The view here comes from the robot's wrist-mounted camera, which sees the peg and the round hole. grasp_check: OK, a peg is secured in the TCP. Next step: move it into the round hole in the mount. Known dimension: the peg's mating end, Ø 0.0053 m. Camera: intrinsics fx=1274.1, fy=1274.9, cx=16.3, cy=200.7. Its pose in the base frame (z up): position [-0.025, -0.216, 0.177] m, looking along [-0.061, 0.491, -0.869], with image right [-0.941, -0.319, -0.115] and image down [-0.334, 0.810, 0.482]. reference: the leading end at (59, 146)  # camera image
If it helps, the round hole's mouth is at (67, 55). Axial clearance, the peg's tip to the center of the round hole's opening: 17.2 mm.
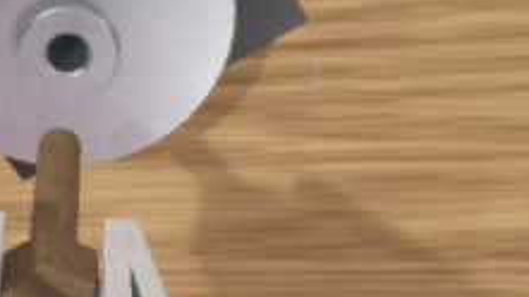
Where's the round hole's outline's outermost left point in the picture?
(46, 53)

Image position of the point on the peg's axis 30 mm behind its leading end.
(49, 294)

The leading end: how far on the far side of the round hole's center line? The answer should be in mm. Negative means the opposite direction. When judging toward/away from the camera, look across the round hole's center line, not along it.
4

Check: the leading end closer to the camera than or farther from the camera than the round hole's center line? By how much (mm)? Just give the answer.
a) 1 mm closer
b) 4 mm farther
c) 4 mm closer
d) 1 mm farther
b

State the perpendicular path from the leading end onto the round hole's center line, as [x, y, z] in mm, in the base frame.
[0.9, -3.9, 0.3]

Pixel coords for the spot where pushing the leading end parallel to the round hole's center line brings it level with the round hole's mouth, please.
(64, 81)

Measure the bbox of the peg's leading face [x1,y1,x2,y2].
[38, 127, 81, 164]

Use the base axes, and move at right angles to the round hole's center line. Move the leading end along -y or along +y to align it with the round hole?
-y

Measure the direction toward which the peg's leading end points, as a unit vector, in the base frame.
[0.07, -0.05, -1.00]

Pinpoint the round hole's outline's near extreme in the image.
(69, 35)

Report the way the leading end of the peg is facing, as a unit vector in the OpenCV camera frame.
[0.06, -0.55, 0.83]

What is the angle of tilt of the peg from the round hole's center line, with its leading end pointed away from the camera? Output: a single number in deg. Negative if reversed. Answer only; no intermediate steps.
0

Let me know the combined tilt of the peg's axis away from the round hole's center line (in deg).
0°
